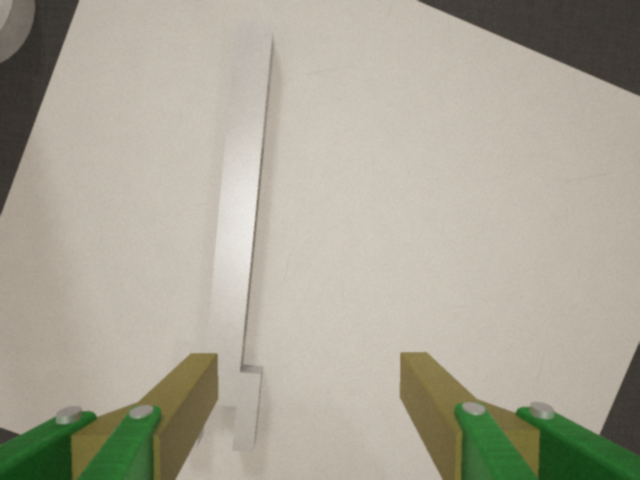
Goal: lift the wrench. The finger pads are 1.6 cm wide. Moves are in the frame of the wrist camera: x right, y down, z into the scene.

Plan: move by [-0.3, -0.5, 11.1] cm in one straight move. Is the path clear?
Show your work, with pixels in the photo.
Path of the gripper's tip: [309, 376] to [309, 303]
Height above the table: 13.6 cm to 2.5 cm
Nothing is in the way.
Answer: Yes
